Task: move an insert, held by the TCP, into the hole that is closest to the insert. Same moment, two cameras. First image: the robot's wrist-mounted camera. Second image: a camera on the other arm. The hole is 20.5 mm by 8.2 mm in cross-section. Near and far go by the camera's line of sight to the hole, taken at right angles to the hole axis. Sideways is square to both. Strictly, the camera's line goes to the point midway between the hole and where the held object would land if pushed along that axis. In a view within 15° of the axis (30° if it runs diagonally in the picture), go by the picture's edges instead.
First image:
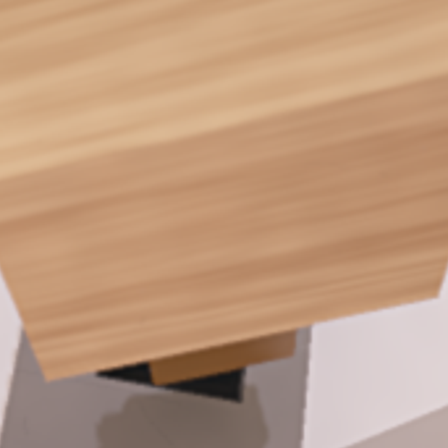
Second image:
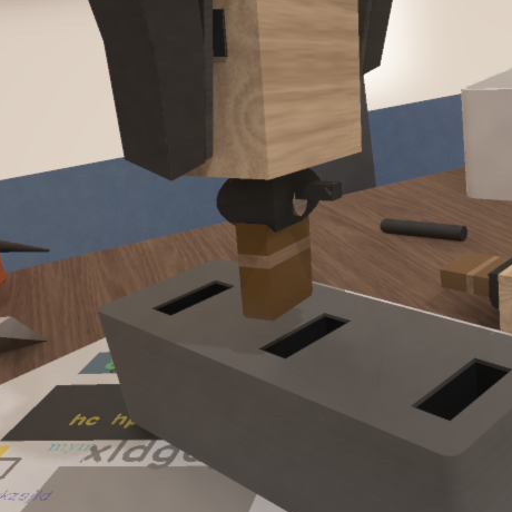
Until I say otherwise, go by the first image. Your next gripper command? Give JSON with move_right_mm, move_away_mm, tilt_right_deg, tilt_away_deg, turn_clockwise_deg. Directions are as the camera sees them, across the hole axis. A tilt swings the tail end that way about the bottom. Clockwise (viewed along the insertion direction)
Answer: {"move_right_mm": -5.7, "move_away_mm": -0.1, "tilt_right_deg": 8, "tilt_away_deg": 1, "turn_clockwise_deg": 21}

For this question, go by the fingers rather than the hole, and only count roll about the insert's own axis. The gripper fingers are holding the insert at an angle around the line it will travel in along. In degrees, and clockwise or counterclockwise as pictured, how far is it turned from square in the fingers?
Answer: 9 degrees, counterclockwise

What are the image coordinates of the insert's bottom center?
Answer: (217, 348)

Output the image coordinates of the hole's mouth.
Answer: (172, 360)

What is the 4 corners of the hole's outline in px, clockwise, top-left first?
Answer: (108, 323), (244, 347), (239, 399), (99, 374)

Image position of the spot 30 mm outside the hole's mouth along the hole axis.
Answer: (191, 280)

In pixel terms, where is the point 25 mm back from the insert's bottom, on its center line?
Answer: (212, 273)

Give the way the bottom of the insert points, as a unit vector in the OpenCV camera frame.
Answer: [0.22, 0.49, 0.84]

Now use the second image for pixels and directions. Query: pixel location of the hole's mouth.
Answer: (306, 334)

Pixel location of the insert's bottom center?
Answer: (279, 306)

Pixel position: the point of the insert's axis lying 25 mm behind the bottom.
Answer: (272, 196)

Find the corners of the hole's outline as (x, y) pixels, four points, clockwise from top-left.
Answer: (262, 348), (324, 314), (348, 321), (285, 357)

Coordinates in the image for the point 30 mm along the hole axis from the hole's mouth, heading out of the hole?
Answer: (285, 213)

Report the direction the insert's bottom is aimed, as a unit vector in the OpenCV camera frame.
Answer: [0.02, 0.94, 0.33]

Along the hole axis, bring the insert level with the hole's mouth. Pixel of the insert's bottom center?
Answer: (286, 343)

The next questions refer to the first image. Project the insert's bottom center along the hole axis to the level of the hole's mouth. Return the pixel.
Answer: (209, 371)
